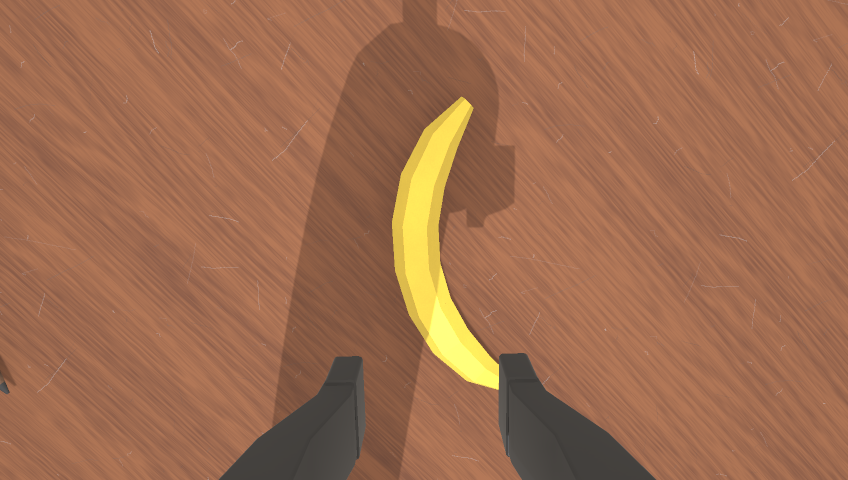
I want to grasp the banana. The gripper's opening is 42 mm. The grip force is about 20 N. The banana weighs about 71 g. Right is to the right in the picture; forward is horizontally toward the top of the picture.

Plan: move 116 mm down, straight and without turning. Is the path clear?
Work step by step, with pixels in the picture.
Path of the gripper's tip: (431, 391) to (429, 287)
Height above the table: 172 mm to 56 mm
Nothing is in the way.
Answer: Yes.
